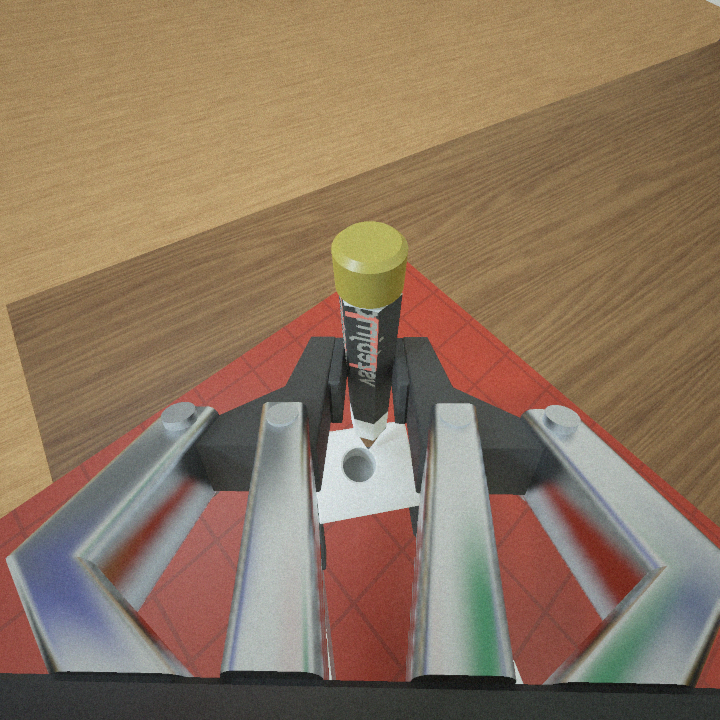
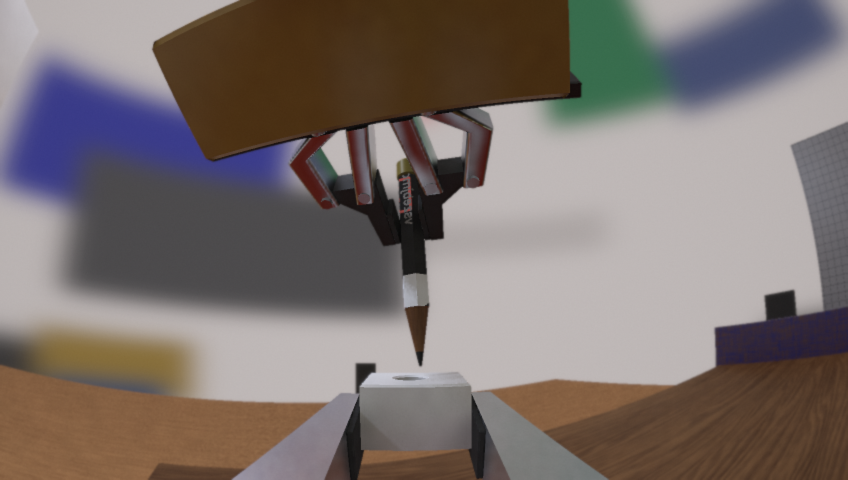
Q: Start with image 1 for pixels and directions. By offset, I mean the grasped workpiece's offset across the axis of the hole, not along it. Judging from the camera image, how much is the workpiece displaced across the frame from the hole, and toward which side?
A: 3 mm toward the right
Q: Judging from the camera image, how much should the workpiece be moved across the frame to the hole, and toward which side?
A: 3 mm toward the left
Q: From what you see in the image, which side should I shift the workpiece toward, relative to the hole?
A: The left
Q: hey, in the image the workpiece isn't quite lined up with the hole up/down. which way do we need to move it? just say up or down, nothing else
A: down
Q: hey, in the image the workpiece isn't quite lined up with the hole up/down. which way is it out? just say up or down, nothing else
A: up
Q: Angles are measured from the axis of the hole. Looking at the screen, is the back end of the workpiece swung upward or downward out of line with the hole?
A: upward
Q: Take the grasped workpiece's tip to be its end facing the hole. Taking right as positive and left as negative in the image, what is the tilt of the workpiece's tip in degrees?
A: 4°
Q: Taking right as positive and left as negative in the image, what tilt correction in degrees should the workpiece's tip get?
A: -4°
